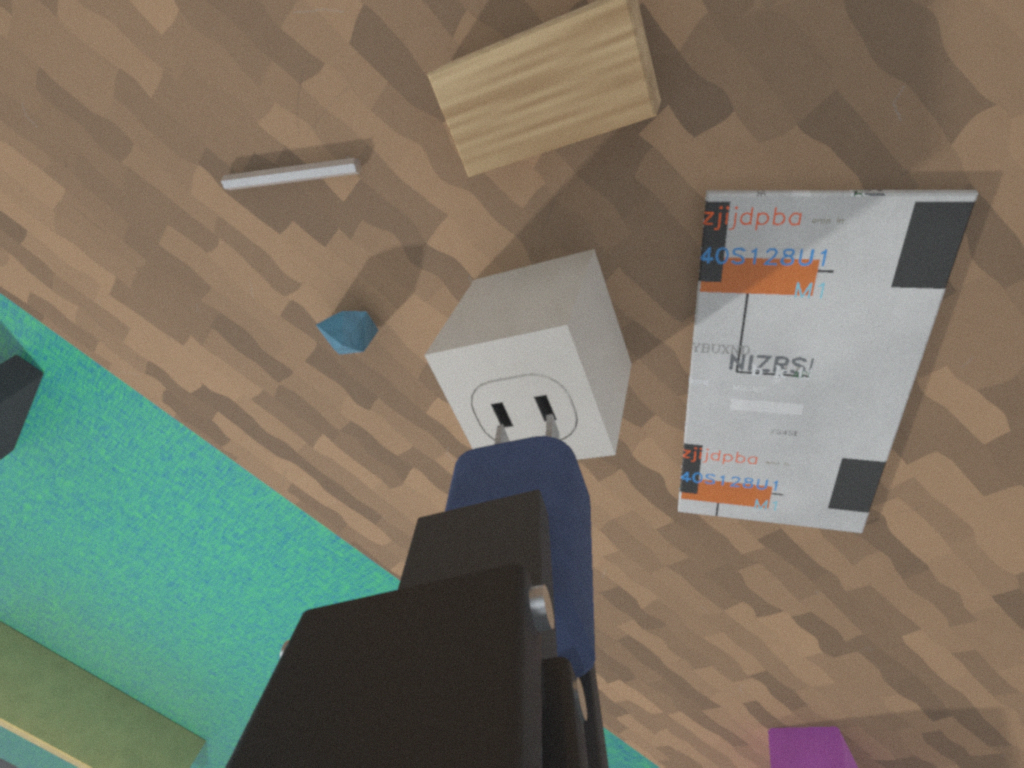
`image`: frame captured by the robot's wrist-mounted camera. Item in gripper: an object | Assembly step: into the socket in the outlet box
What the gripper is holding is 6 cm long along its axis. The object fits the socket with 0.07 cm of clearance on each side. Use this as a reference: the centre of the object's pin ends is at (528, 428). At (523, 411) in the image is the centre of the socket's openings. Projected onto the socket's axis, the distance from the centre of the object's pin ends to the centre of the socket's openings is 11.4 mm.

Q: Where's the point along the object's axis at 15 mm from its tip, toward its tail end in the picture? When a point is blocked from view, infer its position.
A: (524, 470)
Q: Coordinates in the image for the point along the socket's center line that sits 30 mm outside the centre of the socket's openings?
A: (492, 491)
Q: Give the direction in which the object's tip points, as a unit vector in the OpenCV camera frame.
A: [0.07, -0.58, 0.81]
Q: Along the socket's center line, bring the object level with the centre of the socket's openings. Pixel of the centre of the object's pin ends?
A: (538, 401)
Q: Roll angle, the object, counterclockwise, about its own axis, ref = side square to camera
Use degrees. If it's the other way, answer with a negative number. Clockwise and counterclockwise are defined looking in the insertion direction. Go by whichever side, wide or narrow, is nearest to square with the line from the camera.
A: +21.3
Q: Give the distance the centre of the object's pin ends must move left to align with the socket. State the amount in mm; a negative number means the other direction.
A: +2.7
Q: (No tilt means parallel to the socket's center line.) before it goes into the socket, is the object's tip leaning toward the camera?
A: no
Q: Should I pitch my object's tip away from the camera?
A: No.
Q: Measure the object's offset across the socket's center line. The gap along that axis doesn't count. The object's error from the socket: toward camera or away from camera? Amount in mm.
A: Toward camera, 5.3 mm.
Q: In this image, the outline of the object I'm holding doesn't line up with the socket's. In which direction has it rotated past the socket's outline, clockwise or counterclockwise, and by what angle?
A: Clockwise, 3.3°.
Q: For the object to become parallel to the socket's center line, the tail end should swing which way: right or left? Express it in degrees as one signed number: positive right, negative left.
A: -9.2
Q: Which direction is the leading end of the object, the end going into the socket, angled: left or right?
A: left
